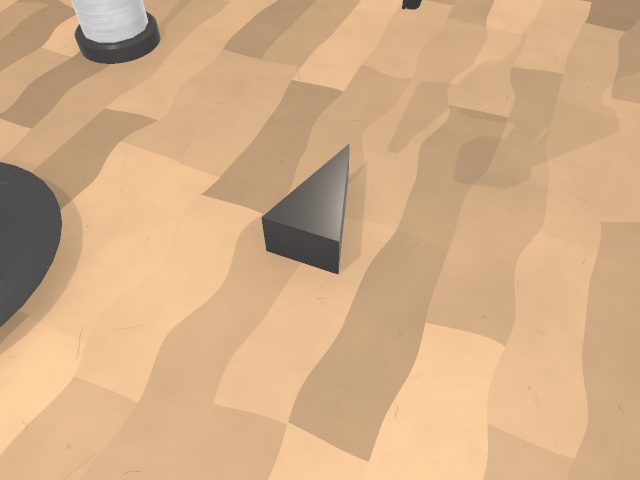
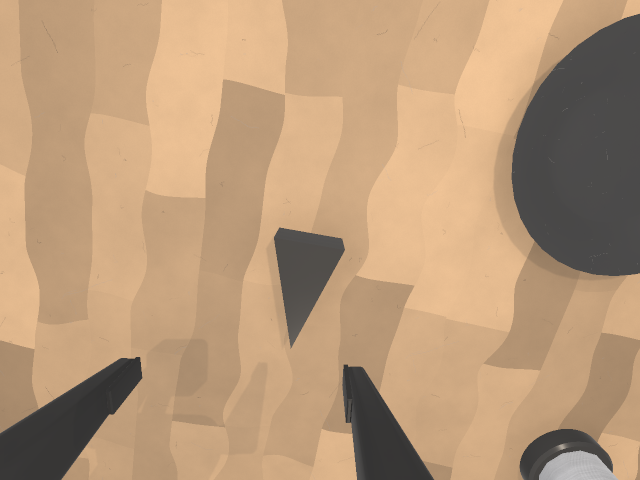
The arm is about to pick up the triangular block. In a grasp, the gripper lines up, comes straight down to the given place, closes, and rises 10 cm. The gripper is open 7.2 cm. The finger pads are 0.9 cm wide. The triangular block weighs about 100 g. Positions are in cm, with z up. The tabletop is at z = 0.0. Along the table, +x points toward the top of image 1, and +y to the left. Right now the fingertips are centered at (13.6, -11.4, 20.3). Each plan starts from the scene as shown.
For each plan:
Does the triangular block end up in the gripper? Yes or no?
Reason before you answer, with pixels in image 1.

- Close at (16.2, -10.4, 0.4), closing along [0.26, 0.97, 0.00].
Open fingertips: (270, 224) and (359, 242)
Their height above the table: 0.4 cm
Way in: clear.
The fingers overlap it by 3.4 cm from their tips.
Width at the pads: 4.6 cm
Once gripped, the pads press on it about 15° from head-on.
Weight: about 100 g
Center of mass: (318, 215), 0.6 cm horizontally from the middle of where it's gripped
The pads can hold that.
Answer: Yes

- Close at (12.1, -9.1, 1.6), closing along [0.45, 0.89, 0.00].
Open fingertips: (252, 250) and (341, 286)
Their height above the table: 1.6 cm
Way in: clear.
Between the pads: nothing. They close 0.9 cm to the side of it.
Answer: No

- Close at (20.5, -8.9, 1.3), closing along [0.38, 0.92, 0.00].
Open fingertips: (256, 175) and (336, 198)
Their height above the table: 1.3 cm
Way in: a finger hits the triangular block at (339, 172).
Answer: No

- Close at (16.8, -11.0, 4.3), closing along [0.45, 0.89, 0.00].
Open fingertips: (277, 177) and (366, 208)
Their height above the table: 4.3 cm
Way in: clear.
Between the pads: nothing. They close 0.4 cm short of it.
Answer: No

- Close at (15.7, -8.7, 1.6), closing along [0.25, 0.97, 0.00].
Open fingertips: (246, 220) and (338, 238)
Their height above the table: 1.6 cm
Way in: a finger hits the triangular block at (340, 213).
Answer: No
